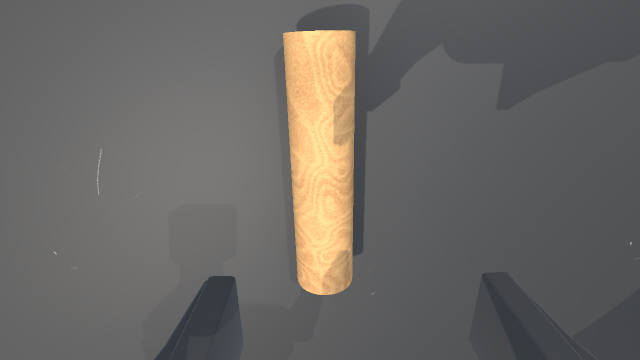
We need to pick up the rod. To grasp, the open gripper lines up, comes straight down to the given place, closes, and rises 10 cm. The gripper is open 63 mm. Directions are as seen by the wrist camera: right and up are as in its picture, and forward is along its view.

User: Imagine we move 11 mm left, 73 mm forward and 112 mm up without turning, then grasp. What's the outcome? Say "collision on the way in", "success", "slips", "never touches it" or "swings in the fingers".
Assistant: success

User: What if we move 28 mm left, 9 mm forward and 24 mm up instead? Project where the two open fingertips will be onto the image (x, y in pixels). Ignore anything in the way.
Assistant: (153, 218) and (366, 215)

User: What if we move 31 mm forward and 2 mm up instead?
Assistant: (261, 270) and (433, 268)
